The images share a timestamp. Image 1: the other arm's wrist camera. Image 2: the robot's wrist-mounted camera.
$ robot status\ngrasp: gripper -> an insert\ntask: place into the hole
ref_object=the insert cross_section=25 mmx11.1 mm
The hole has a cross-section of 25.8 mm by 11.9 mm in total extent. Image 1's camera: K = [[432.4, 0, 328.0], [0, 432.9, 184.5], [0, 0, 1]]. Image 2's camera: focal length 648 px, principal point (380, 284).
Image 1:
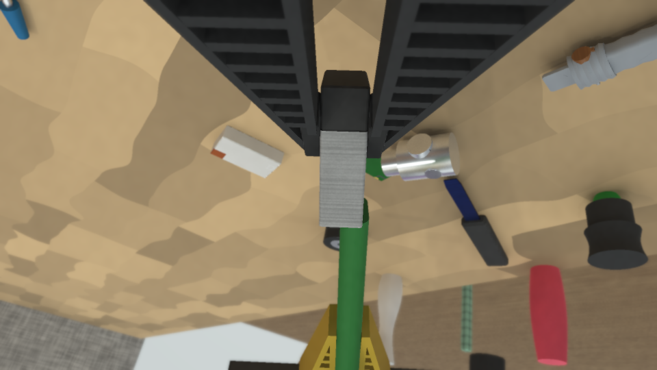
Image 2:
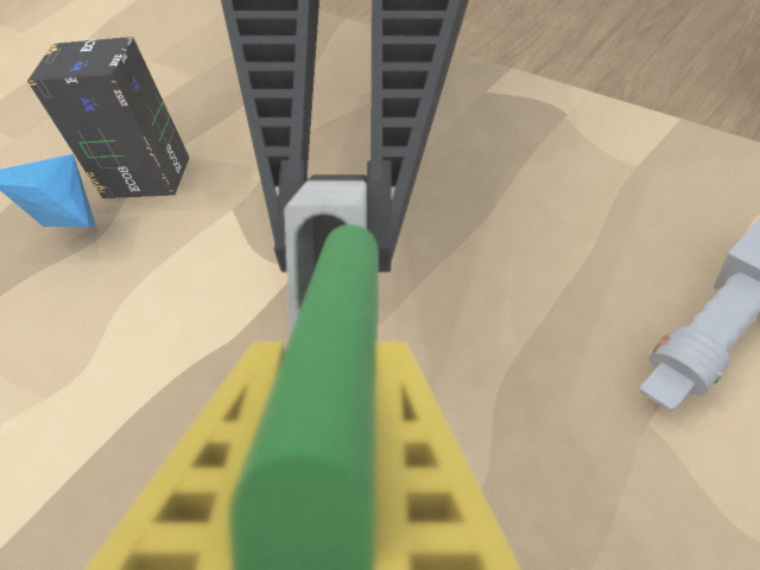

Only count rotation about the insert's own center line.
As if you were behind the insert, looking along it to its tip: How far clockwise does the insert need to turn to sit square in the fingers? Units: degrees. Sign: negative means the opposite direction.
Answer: 0
